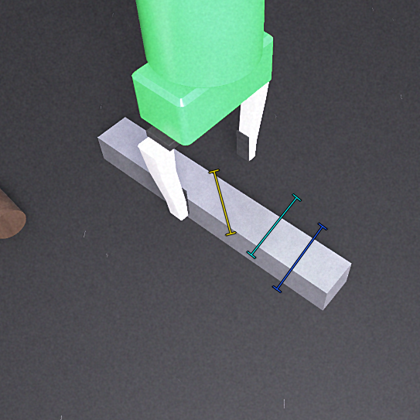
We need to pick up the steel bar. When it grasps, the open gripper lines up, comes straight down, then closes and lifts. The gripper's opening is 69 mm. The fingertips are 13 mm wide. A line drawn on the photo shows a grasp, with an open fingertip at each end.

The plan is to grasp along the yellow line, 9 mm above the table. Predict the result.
A finger hits the steel bar on the way in.
